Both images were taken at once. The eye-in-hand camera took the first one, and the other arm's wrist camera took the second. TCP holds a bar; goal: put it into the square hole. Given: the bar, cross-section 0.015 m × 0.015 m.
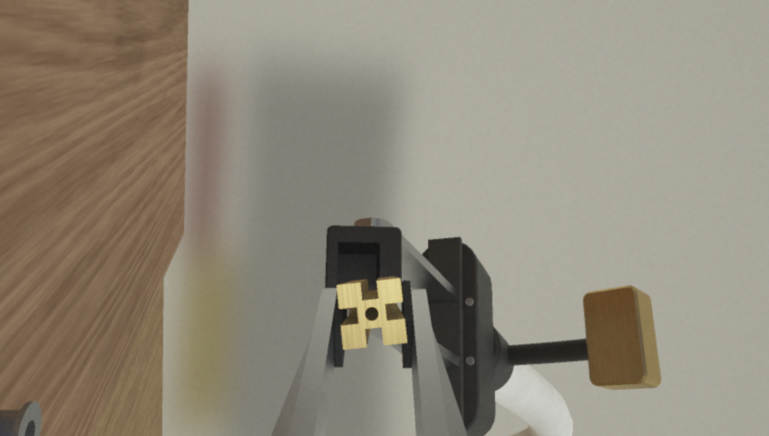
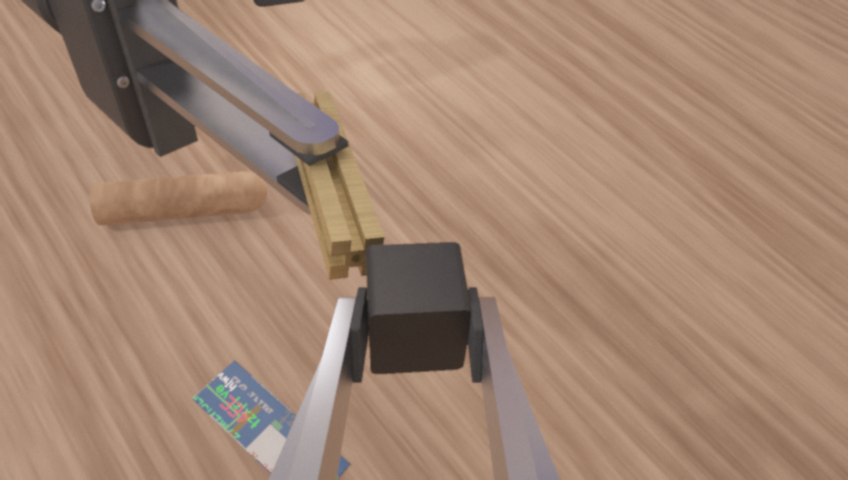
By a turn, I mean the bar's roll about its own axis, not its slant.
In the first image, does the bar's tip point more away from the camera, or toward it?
Away

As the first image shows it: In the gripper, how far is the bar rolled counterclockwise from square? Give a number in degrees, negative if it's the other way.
7

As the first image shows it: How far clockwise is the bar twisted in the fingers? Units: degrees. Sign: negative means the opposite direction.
-7
